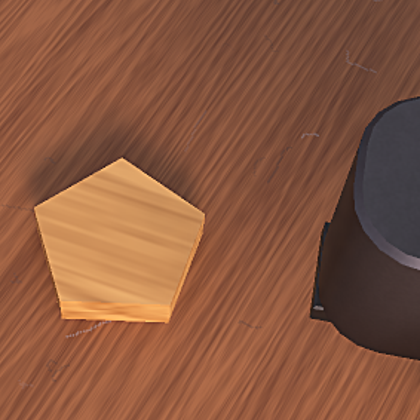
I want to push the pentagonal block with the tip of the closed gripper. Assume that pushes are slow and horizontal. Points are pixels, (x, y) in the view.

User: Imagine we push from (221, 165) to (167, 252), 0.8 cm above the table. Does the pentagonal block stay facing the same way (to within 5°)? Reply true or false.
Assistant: false
